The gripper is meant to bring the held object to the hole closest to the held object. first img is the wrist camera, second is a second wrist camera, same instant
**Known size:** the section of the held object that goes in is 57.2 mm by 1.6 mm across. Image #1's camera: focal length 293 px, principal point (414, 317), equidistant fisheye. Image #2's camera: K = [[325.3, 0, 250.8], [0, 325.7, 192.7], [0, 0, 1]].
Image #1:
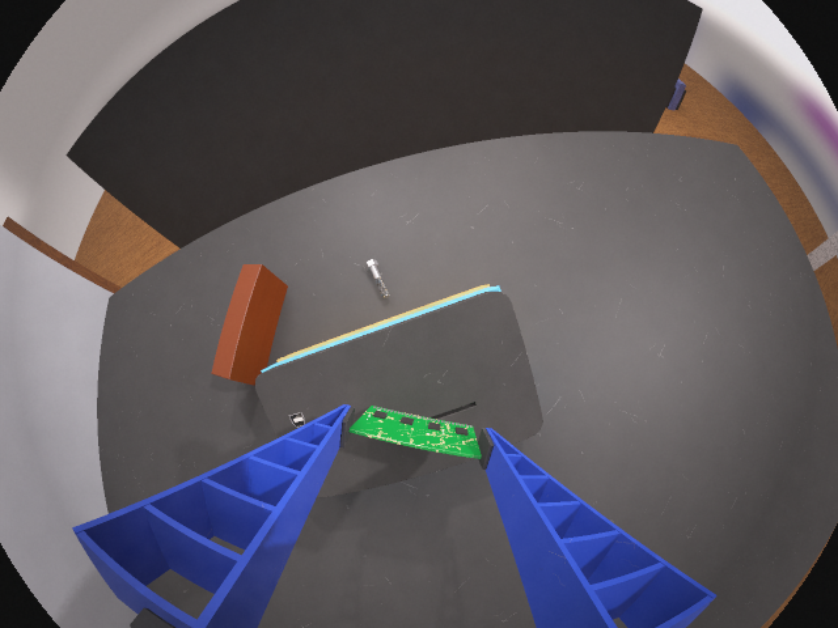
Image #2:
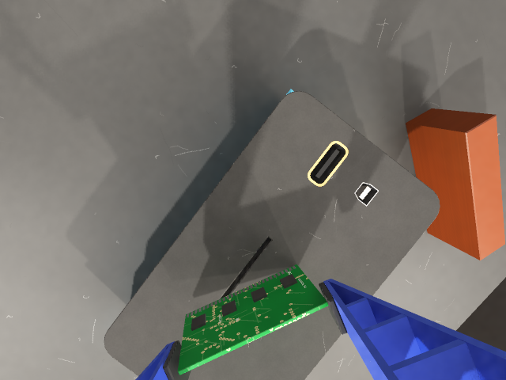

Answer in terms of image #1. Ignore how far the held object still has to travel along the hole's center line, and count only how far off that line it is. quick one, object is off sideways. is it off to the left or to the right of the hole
to the left

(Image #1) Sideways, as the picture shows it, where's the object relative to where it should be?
Too far left

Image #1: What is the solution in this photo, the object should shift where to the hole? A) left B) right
B

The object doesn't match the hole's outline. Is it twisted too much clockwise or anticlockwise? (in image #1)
clockwise

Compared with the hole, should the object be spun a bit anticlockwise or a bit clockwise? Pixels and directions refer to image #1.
anticlockwise

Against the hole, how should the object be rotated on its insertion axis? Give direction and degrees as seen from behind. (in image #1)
Anticlockwise 30°

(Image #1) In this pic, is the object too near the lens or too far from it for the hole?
Too near

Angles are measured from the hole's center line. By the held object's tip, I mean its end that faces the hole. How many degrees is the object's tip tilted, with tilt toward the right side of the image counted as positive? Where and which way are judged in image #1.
5°

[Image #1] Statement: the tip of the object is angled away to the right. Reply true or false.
true

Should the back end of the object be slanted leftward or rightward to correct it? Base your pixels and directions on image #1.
It should be slanted rightward.

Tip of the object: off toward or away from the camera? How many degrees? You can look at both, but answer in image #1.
Away, 7°
